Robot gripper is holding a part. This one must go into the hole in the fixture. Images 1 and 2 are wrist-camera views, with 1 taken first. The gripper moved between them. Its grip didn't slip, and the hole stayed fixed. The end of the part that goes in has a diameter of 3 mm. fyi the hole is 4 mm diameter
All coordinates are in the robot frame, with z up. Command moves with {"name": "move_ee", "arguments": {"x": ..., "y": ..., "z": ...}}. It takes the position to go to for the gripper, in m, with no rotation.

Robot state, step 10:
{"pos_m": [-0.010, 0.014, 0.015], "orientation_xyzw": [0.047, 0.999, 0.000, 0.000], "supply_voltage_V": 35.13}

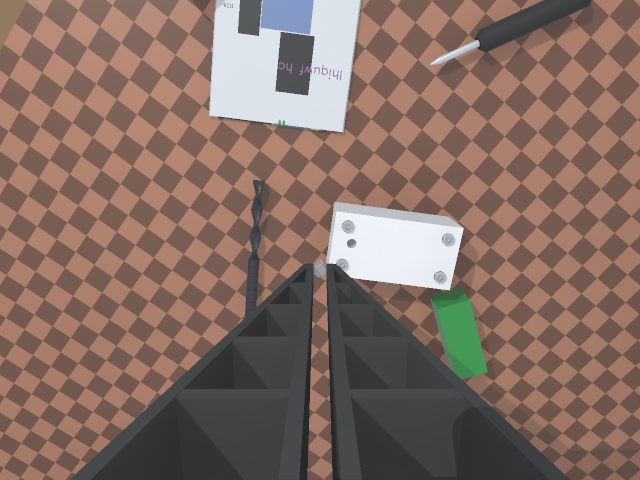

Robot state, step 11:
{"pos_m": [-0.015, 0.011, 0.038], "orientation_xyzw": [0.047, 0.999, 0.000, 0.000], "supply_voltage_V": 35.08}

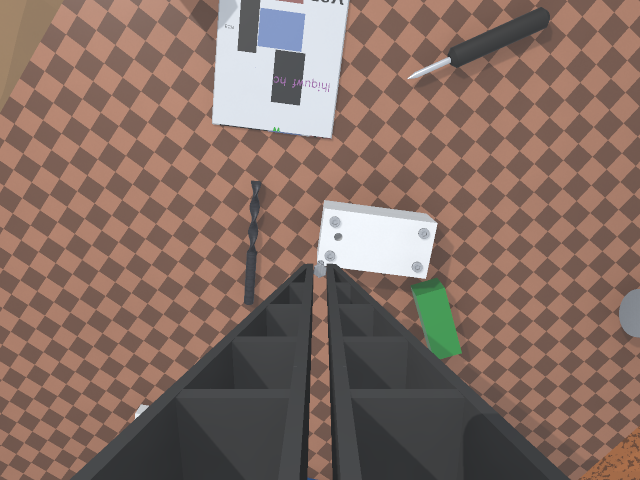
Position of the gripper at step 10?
[-0.010, 0.014, 0.015]
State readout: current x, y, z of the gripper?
[-0.015, 0.011, 0.038]
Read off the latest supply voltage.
35.08 V
